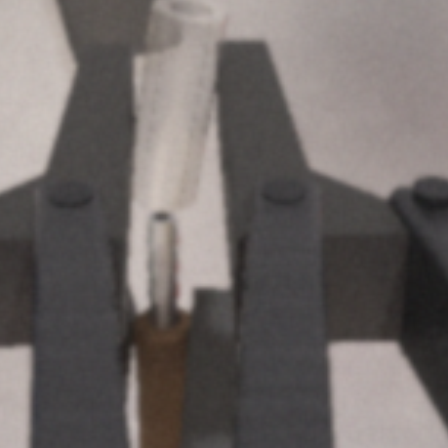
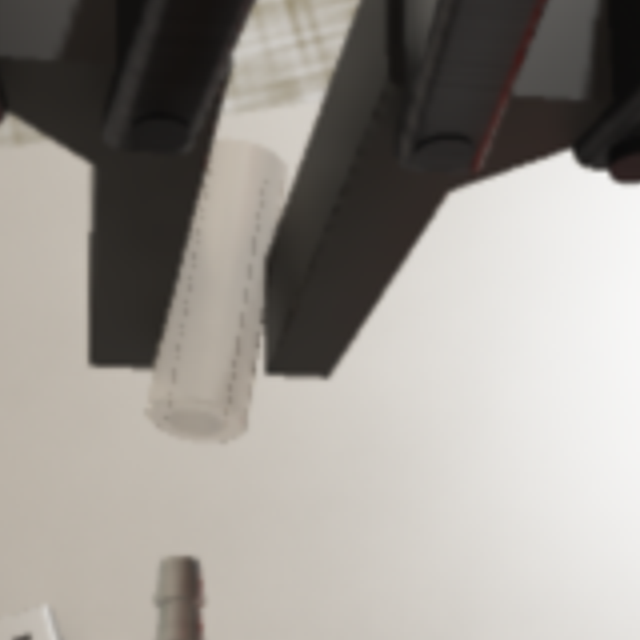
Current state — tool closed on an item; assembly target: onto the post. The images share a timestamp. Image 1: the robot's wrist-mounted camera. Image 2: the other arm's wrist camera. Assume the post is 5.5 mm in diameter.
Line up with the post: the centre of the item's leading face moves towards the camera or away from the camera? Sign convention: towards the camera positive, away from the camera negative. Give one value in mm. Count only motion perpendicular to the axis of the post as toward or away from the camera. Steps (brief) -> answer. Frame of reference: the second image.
The second image: leading end at (195,422), post at (179,562)
The first image: leading end at (160,194), post at (162,216)
Let g be the gap along the axis, d the offset away from the second image's camera, and s the offset to the right in the second image
s ≈ 1.6 mm
In the second image it looks 13.6 mm out along the axis: 0.95 g - 0.3 d = 13.6
In the first image it looks 3.1 mm out along the axis: 0.86 g + 0.5 d - 0.07 s = 3.1
Solving: g = 10.6 mm, d = -11.8 mm
Answer: -11.8
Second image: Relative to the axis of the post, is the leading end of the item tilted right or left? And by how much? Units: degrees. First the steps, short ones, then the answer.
Leading end at (195,422)
20 mm back along its center line: (226,239)
If it were straight, that would be at (195,235)
The difference has a component of 31.2 px right
At about 9.93 px/mm, that's 31.2 / 9.93 = 3.1 mm
Its back end leans asin(3.1 / 20) = 9° that way, so its leading end points left
Answer: left, 9°
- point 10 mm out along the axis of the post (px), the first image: (160,159)
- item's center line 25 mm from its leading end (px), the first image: (187,30)
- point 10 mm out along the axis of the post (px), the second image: (179,470)
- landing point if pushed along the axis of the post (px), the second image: (195,525)
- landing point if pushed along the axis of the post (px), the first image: (162,258)
